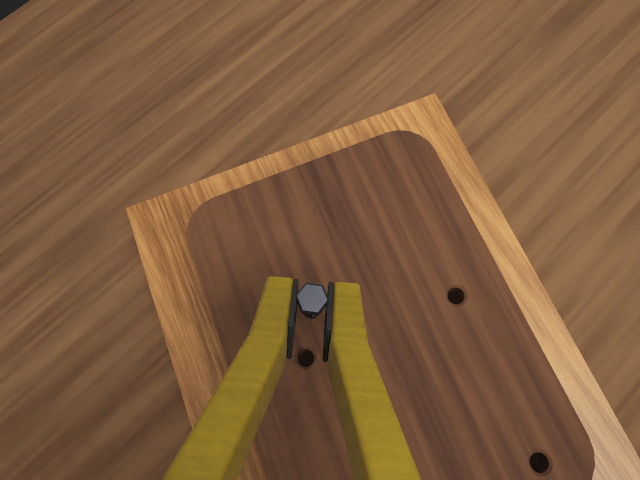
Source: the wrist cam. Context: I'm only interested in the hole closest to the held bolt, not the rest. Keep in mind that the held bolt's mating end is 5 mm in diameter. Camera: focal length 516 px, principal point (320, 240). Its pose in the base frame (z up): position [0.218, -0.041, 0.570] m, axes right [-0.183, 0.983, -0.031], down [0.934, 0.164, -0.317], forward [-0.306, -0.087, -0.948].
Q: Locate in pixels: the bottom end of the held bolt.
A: (311, 311)
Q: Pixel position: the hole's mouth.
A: (305, 357)
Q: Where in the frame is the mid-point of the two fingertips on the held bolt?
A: (312, 297)
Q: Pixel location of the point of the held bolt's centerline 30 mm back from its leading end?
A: (312, 300)
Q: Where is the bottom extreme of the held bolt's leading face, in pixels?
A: (311, 319)
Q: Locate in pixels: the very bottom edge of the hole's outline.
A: (305, 366)
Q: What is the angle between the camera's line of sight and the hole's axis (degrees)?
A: 6.5°
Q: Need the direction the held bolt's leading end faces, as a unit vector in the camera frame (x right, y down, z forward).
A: [-0.03, 0.23, 0.97]
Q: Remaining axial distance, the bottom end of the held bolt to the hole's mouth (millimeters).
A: Hard to tell from nearly end-on: probably 0 to 11 mm. A side view would settle it.
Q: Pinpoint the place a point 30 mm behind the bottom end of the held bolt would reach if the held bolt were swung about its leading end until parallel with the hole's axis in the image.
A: (305, 291)
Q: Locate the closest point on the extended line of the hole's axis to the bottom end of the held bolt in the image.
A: (304, 356)
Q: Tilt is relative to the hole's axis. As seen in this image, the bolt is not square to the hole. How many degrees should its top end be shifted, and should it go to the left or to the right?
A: 3.2 degrees, to the left
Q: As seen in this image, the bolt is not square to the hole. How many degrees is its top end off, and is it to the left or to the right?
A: 3.2 degrees, to the right
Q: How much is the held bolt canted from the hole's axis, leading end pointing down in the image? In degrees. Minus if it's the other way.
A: -4.9
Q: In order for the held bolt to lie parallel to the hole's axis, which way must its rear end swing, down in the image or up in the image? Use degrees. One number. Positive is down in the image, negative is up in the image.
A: -4.9
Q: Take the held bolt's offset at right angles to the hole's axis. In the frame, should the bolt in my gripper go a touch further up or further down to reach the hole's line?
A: down
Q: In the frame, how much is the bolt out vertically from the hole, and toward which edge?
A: 14.3 mm, toward the top edge
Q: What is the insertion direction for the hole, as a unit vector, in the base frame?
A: [0.00, 0.00, -1.00]
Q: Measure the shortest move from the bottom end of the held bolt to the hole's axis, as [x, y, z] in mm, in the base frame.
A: [14.4, 0.7, 0.0]
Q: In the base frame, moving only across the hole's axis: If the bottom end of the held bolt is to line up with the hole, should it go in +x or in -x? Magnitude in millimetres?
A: +x, 14.4 mm
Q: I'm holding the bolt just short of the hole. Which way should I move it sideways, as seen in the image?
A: Left.
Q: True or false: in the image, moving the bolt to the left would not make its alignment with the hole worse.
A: True
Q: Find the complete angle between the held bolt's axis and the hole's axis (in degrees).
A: 5.9°
